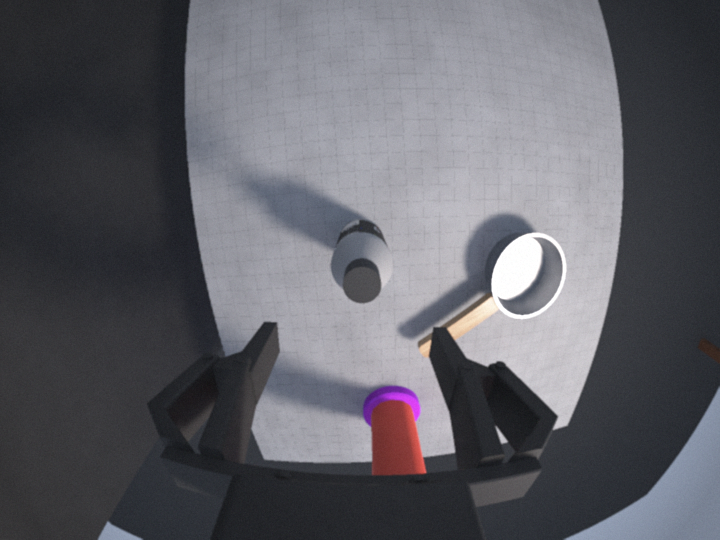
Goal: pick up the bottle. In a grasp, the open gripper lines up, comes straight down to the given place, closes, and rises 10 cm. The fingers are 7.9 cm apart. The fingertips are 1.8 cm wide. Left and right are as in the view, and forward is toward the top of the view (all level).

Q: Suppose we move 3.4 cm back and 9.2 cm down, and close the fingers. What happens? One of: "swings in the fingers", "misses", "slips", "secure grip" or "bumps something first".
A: misses
